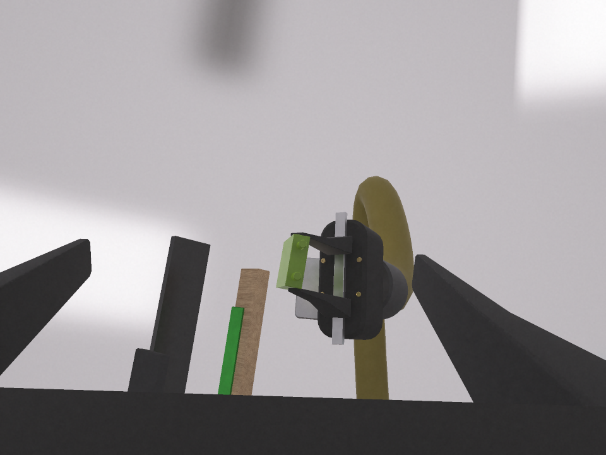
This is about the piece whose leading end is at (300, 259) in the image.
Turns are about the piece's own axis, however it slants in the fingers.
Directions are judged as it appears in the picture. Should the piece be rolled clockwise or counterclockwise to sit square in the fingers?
Counterclockwise

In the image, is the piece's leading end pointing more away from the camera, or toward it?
Toward

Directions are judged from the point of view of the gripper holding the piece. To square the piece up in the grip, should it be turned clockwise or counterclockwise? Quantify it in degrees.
6 degrees clockwise
